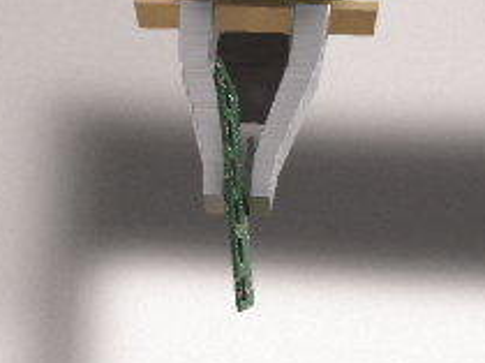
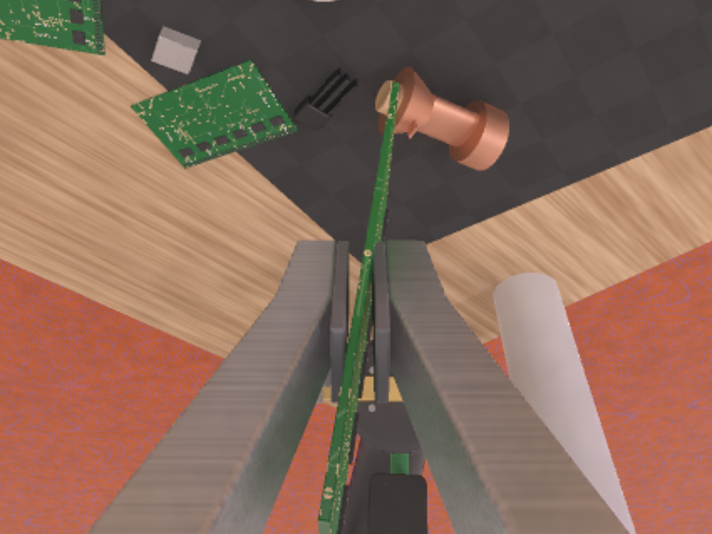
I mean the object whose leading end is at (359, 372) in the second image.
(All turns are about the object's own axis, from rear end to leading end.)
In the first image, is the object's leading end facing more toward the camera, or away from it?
Toward
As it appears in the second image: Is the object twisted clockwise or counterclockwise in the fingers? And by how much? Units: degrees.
Clockwise, 8°
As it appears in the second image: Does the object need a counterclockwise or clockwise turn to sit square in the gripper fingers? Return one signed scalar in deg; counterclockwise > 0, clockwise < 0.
8
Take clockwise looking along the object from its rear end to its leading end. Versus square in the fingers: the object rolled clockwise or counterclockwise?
Clockwise
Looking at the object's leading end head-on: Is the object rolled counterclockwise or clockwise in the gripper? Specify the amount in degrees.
Counterclockwise, 8°
